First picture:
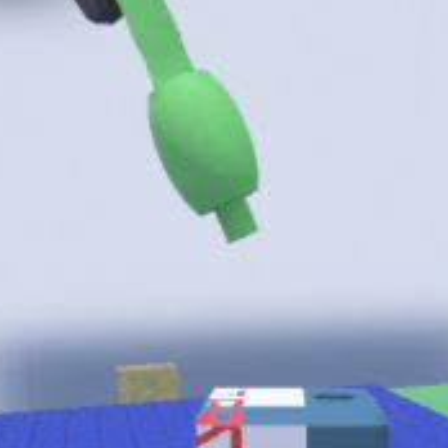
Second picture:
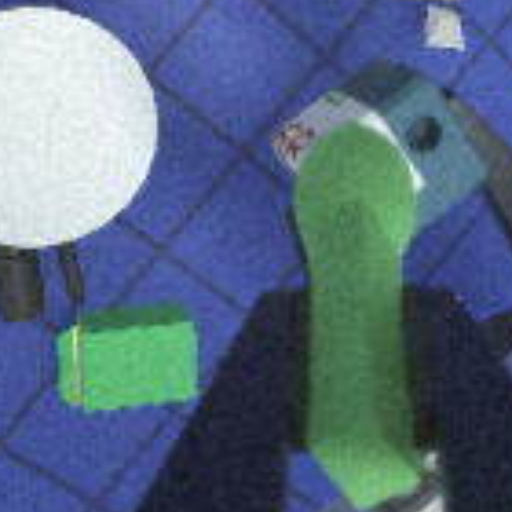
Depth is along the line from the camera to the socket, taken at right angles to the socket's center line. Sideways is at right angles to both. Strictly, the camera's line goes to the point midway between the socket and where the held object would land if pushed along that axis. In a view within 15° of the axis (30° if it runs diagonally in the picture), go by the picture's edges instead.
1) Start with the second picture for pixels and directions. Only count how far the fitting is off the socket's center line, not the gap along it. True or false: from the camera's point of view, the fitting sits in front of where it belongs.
True
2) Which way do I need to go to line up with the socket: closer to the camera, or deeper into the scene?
Deeper into the scene.
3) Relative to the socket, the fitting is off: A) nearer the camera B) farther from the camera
A
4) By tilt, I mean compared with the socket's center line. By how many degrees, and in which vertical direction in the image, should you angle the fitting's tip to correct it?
22° down
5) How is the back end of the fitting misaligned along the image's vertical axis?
Tilted down
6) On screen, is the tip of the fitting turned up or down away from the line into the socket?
up
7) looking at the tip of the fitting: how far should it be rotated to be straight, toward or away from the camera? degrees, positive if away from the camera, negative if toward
-9°
